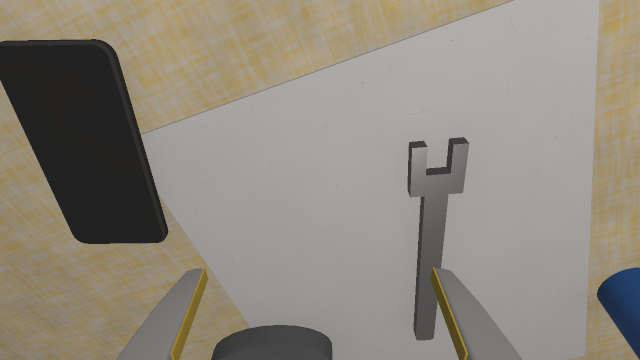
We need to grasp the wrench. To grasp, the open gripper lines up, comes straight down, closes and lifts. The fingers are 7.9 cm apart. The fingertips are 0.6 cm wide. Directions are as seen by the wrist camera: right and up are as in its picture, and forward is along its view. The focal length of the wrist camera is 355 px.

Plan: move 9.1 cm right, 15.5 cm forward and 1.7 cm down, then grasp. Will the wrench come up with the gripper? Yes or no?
No
